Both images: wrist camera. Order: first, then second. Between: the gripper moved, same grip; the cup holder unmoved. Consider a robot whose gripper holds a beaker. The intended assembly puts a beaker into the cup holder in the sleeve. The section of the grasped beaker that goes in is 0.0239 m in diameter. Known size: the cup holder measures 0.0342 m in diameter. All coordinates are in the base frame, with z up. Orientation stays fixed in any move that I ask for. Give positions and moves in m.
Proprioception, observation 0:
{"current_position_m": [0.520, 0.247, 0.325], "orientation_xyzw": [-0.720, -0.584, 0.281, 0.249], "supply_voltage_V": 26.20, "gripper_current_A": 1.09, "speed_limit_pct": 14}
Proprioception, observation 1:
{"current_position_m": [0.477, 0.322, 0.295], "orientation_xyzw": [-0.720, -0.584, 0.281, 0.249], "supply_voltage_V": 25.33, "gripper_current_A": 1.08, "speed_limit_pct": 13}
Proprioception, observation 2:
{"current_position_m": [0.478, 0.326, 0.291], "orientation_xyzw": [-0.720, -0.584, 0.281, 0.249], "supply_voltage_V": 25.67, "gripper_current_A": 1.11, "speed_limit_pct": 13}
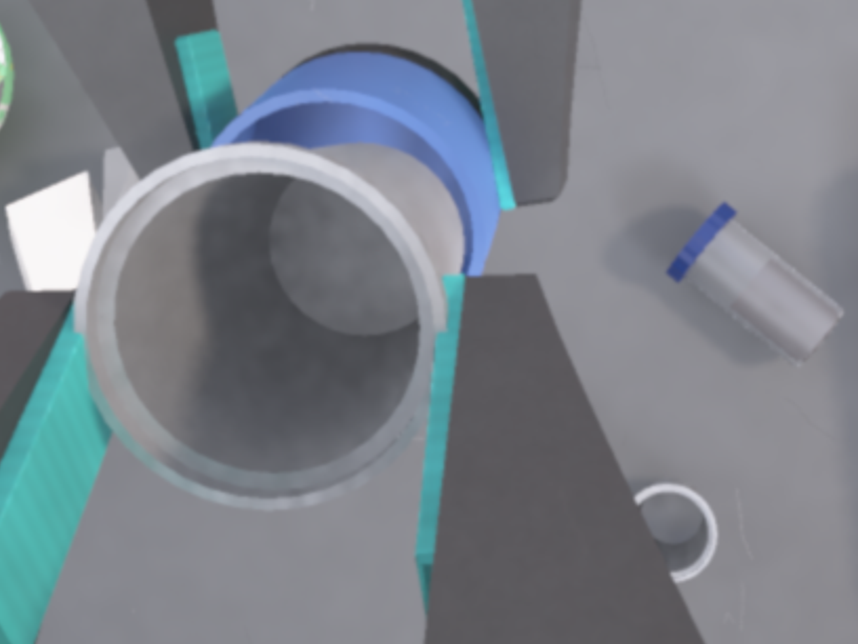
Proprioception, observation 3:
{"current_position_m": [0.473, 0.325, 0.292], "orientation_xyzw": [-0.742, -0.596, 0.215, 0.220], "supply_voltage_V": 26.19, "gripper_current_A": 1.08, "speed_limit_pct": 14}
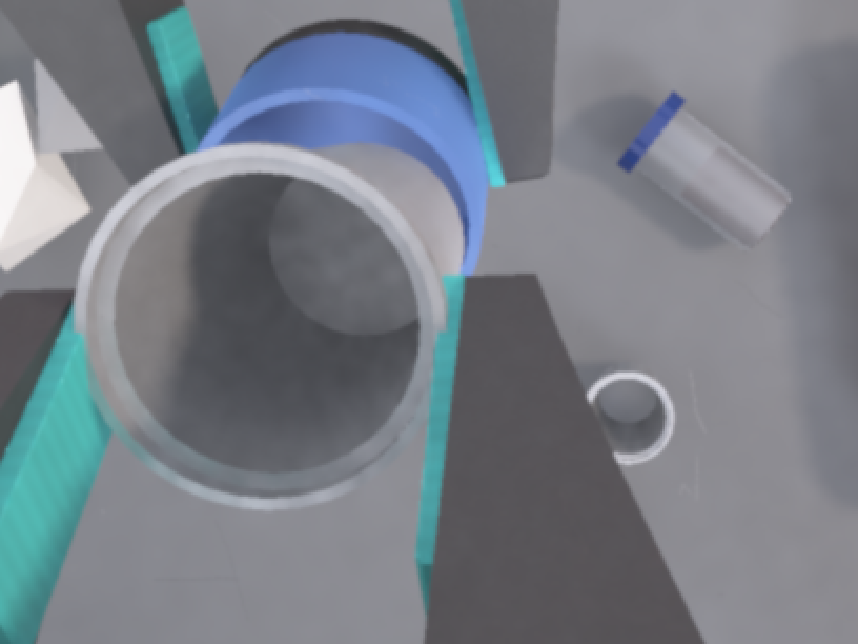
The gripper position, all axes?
[0.473, 0.325, 0.292]
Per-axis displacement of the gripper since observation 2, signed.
[-0.005, -0.001, 0.001]
